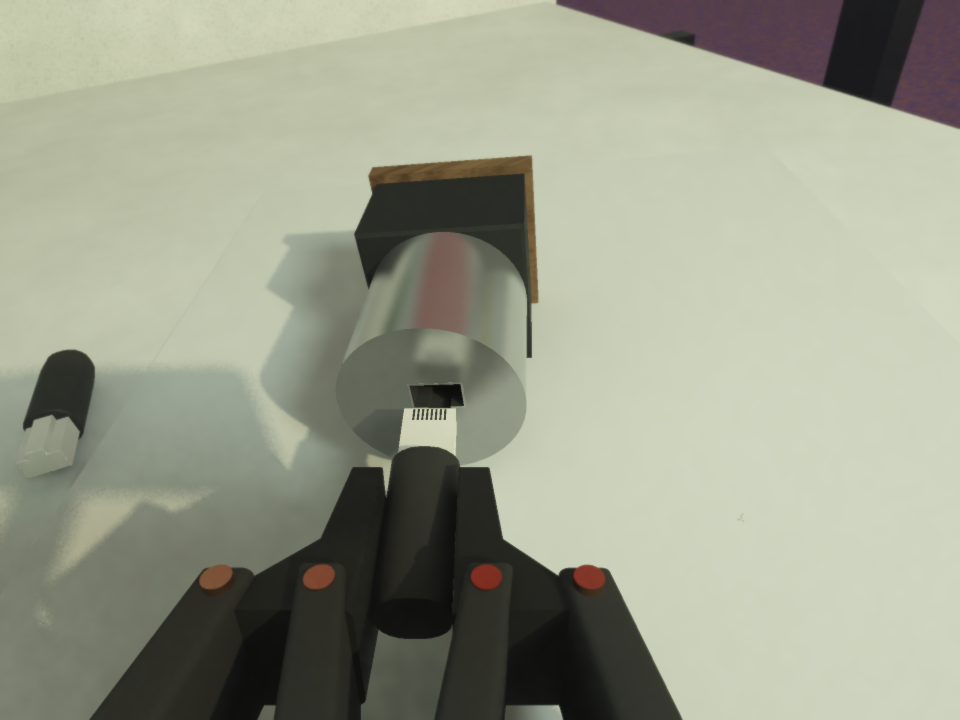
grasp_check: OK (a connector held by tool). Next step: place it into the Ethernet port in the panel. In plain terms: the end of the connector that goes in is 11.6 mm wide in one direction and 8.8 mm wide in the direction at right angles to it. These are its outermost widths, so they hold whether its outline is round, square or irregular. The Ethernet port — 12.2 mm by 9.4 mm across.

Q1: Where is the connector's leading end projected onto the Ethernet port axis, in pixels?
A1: (433, 419)

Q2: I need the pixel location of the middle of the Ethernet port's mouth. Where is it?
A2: (437, 395)

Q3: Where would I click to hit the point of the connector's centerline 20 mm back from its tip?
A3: (424, 487)

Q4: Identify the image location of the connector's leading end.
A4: (430, 418)

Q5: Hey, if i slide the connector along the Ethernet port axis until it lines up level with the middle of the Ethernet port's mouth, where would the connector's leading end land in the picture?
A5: (434, 394)

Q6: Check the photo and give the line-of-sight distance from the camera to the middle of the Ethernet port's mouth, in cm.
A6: 14.6 cm

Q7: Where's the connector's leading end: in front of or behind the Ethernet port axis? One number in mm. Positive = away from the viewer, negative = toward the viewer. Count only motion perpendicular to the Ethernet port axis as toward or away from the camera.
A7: -0.4

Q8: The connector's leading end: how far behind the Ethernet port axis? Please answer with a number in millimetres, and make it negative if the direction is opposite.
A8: -0.4

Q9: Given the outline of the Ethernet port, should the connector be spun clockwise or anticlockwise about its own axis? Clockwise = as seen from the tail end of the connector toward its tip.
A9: anticlockwise

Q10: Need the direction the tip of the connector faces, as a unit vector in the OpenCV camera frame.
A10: [0.00, -0.63, 0.78]

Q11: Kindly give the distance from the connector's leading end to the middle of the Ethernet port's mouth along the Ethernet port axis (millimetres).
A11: 7.9

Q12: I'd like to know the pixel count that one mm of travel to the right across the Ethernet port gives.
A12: 4.2

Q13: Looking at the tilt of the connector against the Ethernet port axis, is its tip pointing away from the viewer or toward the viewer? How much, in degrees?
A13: 2° away

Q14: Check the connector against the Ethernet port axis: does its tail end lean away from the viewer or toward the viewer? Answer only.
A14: toward

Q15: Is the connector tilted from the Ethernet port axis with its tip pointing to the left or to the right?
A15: left

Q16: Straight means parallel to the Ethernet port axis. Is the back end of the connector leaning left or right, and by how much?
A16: Right, 3°
